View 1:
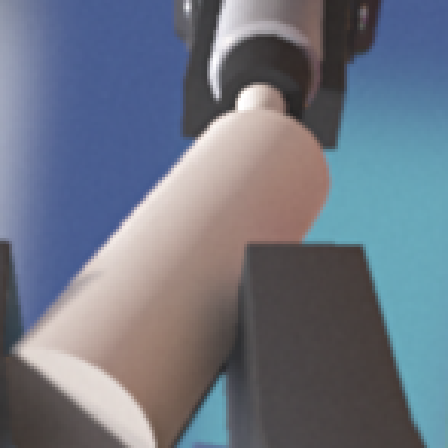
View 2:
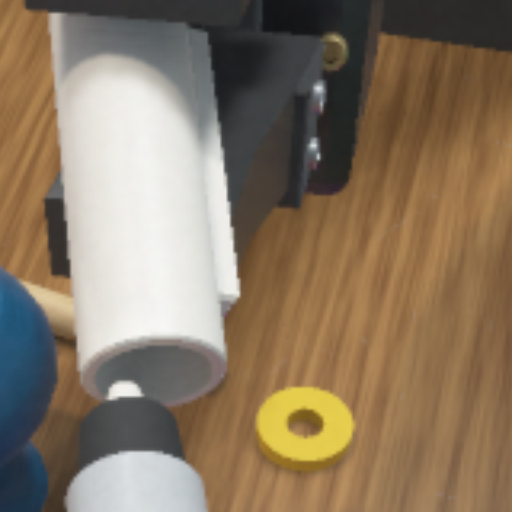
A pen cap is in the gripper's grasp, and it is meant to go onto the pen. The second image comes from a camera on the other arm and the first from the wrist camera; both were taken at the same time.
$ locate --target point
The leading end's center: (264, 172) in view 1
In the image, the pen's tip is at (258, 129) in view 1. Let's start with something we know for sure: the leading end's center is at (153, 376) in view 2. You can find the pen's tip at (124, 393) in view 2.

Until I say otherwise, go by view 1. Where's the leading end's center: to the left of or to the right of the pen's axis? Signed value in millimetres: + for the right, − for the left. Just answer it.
1.2
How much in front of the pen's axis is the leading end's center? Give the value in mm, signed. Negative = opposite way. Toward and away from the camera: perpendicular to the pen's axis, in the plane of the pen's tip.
-3.2
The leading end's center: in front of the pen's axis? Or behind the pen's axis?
behind
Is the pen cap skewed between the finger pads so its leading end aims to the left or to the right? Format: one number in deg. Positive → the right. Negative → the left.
26
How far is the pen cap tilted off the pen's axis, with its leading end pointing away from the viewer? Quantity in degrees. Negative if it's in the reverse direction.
0
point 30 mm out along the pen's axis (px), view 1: (237, 297)
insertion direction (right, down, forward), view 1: [0.15, -0.66, 0.74]
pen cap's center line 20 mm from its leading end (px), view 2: (136, 203)
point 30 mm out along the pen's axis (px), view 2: (103, 199)
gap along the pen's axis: 3.2 mm
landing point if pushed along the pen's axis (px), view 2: (156, 399)
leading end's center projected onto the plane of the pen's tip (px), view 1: (265, 156)
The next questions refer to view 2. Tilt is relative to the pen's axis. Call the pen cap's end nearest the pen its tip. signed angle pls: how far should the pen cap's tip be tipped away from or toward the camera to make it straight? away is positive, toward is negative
-17°
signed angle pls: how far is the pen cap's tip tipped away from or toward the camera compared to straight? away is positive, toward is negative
+17°
